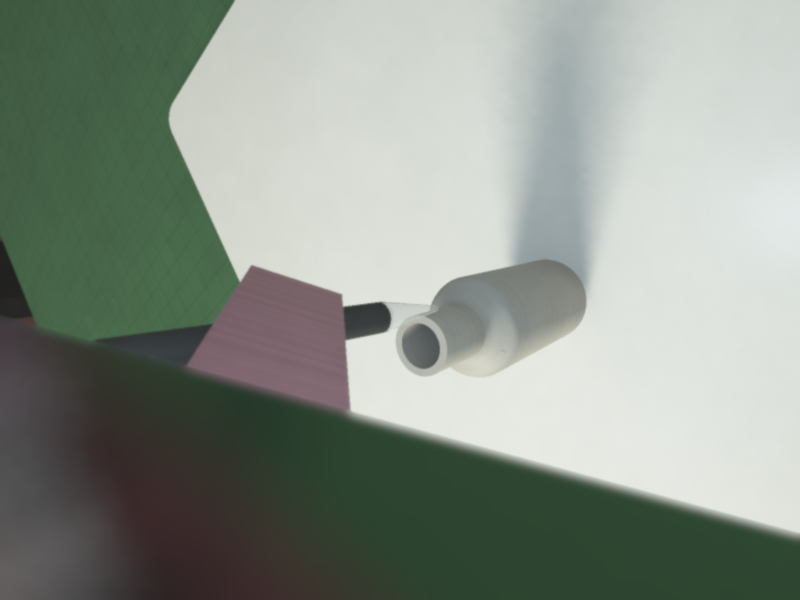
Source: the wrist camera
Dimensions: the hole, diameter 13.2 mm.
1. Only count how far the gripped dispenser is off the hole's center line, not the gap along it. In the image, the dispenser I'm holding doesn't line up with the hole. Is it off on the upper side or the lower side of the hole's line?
upper

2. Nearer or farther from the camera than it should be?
nearer

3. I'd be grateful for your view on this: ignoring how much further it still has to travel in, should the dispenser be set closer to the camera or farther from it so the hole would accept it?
farther

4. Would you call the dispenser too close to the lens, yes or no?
Yes

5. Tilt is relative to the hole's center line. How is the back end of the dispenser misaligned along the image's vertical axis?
Tilted up
